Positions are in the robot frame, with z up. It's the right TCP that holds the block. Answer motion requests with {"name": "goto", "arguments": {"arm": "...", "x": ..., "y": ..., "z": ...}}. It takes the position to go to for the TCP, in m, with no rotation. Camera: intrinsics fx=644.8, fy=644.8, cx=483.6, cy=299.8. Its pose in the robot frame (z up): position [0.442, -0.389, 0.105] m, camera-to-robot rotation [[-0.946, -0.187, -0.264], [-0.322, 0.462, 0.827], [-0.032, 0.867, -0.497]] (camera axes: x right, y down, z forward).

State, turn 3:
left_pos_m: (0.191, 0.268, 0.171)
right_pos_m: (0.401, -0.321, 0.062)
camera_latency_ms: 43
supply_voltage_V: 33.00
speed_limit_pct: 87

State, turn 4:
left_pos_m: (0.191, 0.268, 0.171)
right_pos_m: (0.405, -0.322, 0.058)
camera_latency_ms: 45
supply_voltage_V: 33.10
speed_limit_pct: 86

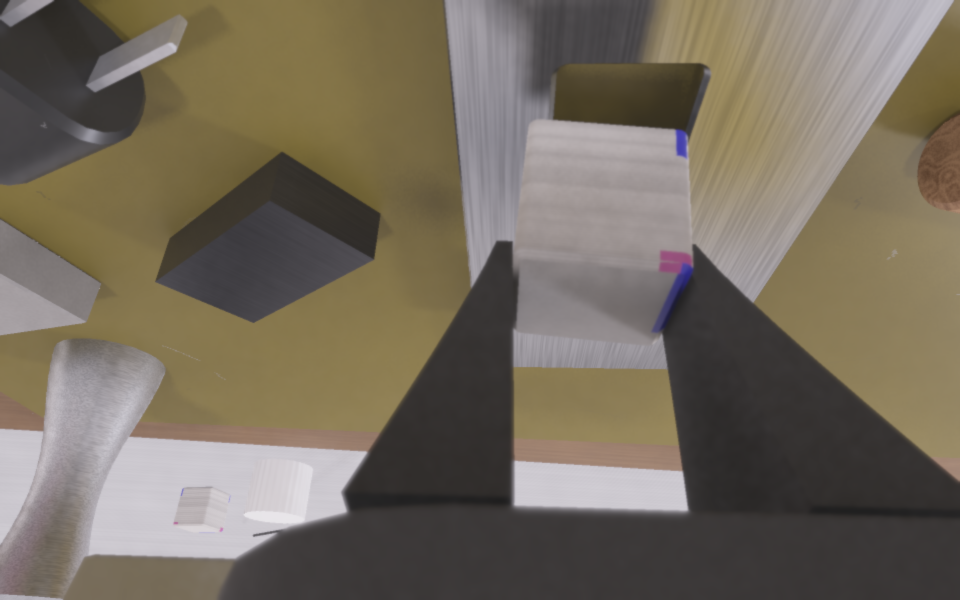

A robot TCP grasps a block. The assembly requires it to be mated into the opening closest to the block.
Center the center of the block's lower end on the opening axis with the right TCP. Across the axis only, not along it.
{"name": "goto", "arguments": {"arm": "right", "x": 0.400, "y": -0.321, "z": 0.058}}
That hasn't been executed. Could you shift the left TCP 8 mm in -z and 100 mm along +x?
{"name": "goto", "arguments": {"arm": "left", "x": 0.291, "y": 0.268, "z": 0.163}}
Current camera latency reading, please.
45 ms
